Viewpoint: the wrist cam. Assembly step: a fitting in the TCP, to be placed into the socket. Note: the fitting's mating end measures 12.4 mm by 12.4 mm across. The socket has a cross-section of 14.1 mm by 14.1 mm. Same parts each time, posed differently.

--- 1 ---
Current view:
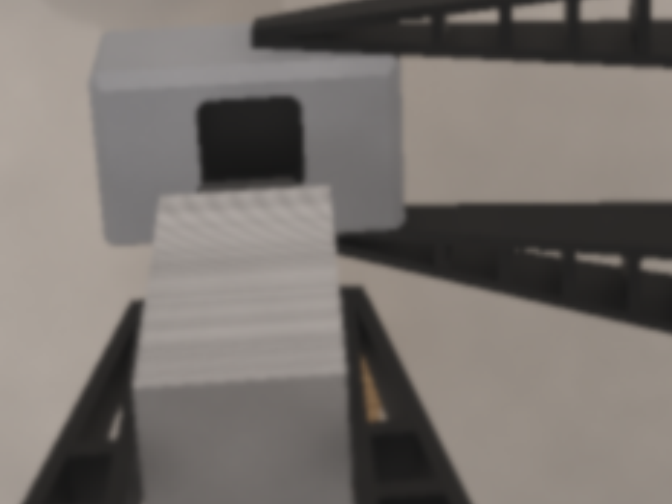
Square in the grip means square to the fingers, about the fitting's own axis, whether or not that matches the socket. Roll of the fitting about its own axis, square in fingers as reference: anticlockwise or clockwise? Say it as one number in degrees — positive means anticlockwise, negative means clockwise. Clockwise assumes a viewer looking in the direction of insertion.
0

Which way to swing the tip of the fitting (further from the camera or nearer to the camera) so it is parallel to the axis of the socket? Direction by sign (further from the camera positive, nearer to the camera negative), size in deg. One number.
0

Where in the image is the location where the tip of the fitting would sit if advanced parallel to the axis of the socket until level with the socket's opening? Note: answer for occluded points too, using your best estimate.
x=251, y=145

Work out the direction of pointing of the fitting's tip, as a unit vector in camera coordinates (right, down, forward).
[-0.07, -0.31, 0.95]

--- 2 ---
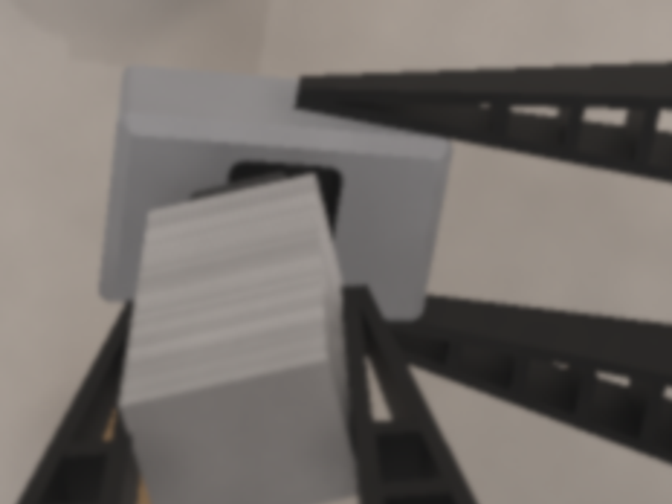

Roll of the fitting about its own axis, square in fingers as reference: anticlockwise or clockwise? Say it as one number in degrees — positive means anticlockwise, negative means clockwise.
10

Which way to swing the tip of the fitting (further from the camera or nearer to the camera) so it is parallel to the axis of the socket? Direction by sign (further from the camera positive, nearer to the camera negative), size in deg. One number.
0

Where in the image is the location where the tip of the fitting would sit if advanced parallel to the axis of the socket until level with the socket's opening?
x=247, y=210

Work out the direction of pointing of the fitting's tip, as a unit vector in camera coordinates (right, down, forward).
[-0.07, -0.31, 0.95]

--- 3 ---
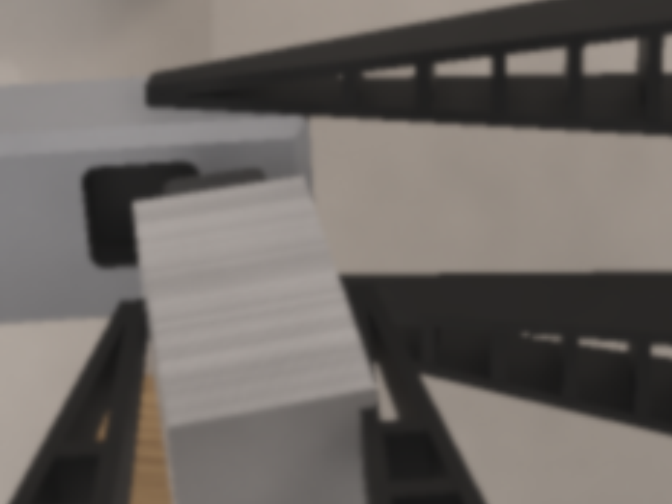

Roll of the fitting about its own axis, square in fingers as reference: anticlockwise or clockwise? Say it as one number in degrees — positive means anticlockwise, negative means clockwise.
-1

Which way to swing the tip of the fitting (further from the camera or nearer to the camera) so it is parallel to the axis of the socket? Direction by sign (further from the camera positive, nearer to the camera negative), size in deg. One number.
5

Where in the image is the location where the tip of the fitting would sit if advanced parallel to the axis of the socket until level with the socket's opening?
x=216, y=205

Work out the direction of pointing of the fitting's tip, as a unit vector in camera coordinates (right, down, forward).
[-0.24, -0.40, 0.88]

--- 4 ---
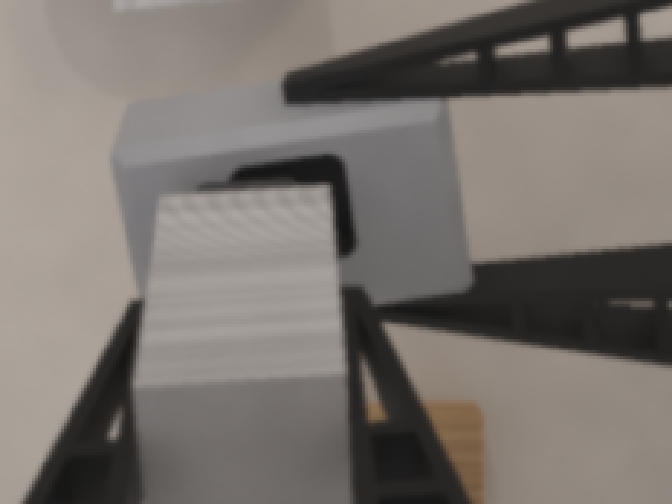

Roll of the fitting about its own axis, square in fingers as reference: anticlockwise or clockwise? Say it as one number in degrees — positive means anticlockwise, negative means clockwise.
0

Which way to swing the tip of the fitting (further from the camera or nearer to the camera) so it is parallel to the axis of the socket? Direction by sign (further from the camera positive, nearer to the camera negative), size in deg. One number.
3

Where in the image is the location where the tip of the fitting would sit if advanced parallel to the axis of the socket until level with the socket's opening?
x=250, y=217

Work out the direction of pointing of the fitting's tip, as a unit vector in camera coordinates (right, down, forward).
[-0.07, -0.31, 0.95]

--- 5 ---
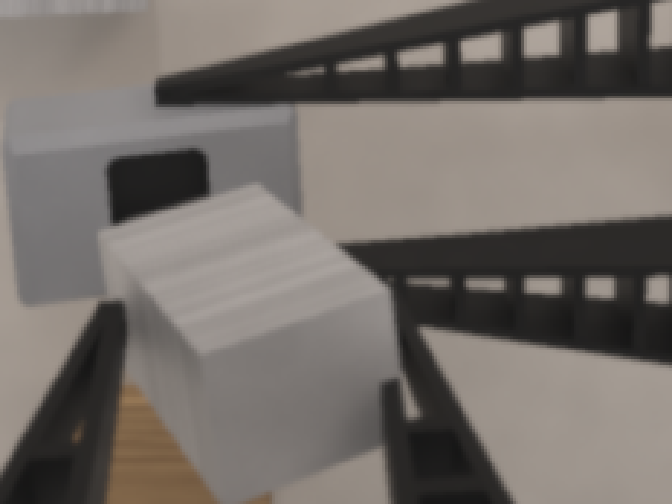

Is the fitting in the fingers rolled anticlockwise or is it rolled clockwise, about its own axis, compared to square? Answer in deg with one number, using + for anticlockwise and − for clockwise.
5

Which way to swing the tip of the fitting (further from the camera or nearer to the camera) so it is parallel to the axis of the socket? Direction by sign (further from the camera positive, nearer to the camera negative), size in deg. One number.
-5

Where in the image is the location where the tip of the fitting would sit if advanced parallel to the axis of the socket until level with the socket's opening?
x=157, y=148

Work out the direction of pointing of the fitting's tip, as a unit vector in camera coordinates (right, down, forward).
[-0.44, -0.12, 0.89]

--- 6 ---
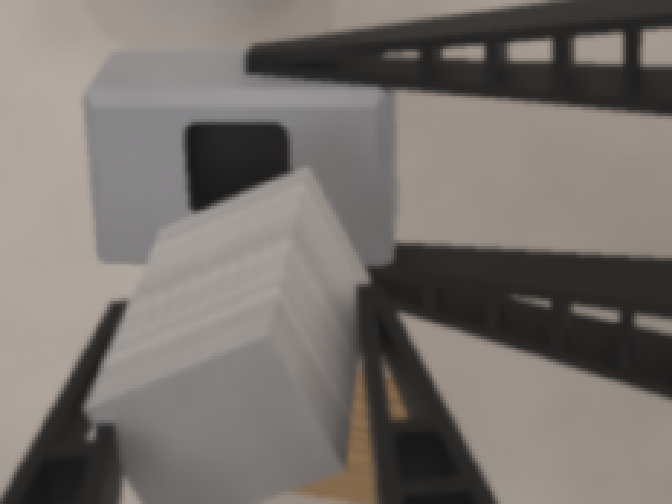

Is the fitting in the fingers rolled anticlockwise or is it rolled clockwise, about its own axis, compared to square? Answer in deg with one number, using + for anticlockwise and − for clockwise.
24

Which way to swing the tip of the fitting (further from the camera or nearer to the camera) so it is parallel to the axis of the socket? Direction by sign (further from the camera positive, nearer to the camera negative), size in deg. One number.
0

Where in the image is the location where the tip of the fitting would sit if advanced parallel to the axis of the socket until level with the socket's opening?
x=290, y=159

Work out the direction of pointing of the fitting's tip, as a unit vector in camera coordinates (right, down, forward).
[0.07, -0.26, 0.96]

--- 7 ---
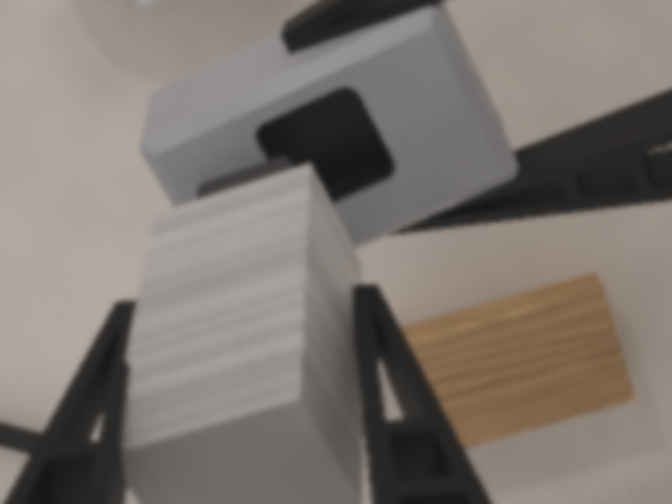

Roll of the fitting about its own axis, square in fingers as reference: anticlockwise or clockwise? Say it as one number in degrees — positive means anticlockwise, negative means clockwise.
21

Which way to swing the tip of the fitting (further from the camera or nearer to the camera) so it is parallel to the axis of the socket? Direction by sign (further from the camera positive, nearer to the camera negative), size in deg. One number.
10

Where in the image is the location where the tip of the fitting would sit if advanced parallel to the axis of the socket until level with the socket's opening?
x=262, y=175

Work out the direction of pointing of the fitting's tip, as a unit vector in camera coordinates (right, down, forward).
[-0.01, -0.46, 0.89]

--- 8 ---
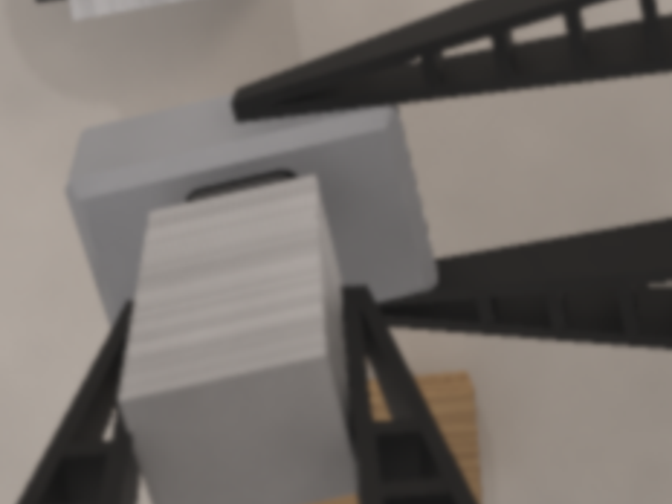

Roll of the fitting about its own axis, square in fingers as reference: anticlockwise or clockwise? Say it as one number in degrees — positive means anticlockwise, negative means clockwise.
10

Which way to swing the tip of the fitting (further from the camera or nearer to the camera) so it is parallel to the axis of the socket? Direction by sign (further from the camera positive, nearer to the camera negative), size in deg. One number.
-1

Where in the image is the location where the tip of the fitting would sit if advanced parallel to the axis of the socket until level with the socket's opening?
x=249, y=218

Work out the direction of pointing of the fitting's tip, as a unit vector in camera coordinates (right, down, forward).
[-0.06, -0.29, 0.95]
